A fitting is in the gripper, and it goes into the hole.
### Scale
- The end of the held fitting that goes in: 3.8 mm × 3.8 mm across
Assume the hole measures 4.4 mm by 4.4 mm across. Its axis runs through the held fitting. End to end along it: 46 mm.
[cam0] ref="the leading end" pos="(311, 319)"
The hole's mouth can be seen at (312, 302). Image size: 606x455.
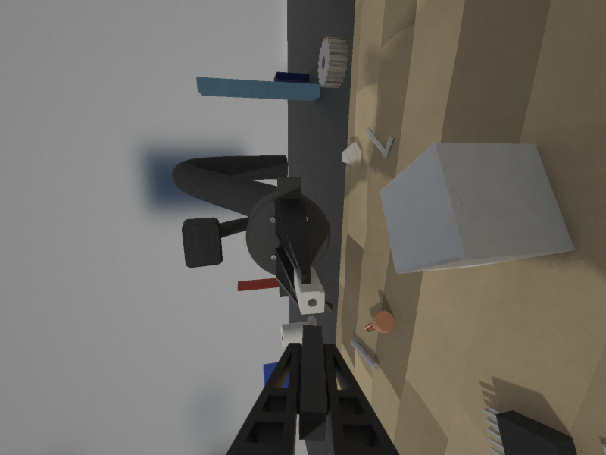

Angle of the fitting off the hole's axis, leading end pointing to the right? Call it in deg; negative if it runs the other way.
9

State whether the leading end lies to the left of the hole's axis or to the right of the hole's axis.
left

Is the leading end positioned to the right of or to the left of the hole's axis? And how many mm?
left, 2.7 mm

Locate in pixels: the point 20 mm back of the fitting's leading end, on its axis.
(312, 354)

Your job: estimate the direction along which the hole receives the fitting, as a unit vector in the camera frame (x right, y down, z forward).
[-0.13, -0.24, 0.96]

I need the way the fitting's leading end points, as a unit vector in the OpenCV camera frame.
[0.03, -0.26, 0.96]

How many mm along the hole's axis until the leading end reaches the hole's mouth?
12.8 mm

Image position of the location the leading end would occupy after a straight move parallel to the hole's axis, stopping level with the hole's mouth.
(307, 304)

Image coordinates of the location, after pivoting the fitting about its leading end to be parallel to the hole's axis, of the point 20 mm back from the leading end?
(320, 352)
